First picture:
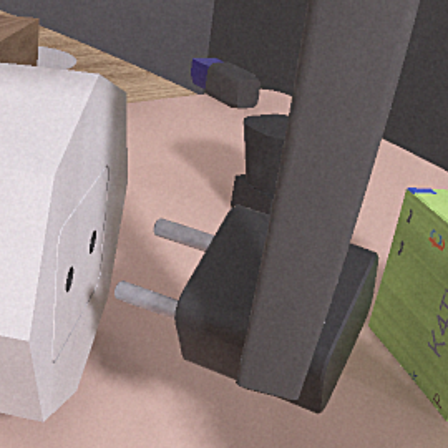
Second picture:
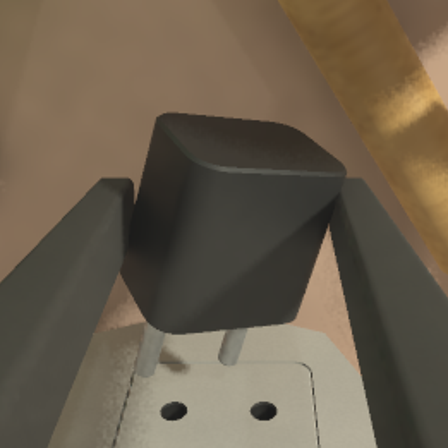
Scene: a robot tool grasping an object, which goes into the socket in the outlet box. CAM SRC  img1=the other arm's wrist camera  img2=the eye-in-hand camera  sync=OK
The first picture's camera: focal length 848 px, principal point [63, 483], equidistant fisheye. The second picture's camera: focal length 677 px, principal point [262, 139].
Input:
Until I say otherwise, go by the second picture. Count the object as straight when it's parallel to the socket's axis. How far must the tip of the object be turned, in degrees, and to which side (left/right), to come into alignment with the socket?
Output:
15.9 degrees, right
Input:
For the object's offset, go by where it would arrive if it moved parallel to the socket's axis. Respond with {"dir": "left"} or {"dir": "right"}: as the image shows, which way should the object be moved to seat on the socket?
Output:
{"dir": "right"}
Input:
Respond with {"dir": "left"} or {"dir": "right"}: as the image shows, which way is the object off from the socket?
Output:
{"dir": "left"}
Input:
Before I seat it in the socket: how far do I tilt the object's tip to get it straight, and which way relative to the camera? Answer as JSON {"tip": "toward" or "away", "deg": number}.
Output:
{"tip": "toward", "deg": 2.0}
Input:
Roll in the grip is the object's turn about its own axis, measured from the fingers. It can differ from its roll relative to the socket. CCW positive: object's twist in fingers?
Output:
+29.4°
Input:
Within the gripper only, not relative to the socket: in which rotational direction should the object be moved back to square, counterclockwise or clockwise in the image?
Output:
Clockwise
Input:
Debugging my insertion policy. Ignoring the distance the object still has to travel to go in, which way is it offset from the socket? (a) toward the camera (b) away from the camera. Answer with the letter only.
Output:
b
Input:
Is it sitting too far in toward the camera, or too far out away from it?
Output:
Too far out away from it
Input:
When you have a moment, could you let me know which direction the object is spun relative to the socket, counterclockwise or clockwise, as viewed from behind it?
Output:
Counterclockwise
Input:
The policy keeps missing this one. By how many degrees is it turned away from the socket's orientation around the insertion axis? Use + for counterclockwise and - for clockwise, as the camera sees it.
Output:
29.4°
